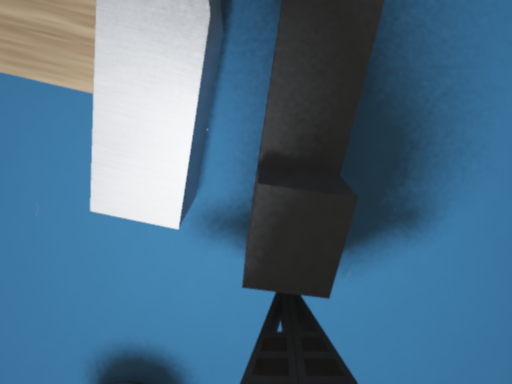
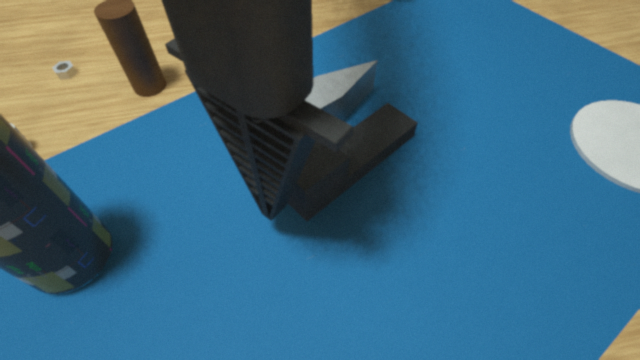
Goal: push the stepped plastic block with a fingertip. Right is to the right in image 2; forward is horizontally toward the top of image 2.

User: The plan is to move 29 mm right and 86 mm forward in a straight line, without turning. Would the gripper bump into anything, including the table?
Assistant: Yes
